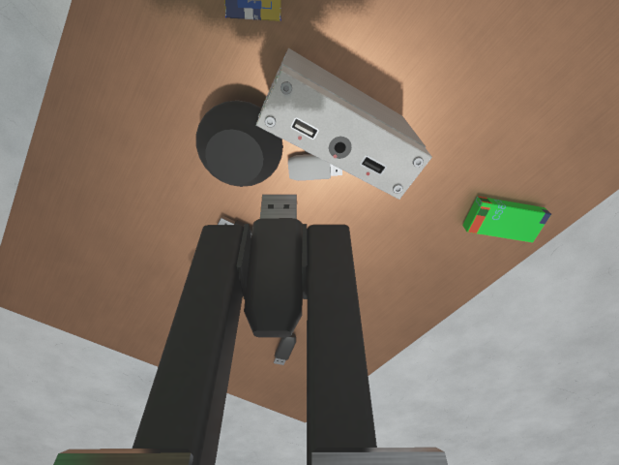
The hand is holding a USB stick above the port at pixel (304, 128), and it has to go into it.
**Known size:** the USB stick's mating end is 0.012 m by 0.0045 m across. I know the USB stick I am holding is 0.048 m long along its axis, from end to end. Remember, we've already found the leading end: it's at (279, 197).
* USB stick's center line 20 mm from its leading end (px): (277, 246)
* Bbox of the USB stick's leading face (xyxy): [261, 193, 297, 202]
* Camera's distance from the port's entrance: 18.6 cm
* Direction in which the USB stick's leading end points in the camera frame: [0.00, -0.82, 0.57]
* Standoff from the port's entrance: 67.3 mm
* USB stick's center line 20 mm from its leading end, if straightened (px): (275, 229)

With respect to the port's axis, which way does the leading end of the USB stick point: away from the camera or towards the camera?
Towards

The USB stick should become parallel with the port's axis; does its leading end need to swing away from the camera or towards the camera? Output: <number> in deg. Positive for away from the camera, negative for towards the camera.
21

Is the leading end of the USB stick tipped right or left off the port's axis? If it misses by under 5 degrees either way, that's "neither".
neither

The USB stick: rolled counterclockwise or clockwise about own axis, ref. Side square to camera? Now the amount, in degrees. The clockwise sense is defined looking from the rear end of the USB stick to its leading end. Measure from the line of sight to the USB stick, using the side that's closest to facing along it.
6 degrees counterclockwise

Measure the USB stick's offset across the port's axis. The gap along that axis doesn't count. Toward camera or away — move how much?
3.6 mm toward the camera.

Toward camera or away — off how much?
3.6 mm away from the camera.

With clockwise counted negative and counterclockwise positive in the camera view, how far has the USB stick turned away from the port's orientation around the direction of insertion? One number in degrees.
+29°

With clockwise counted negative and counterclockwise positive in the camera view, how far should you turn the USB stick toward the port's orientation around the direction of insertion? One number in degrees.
-29°
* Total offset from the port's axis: 8.5 mm
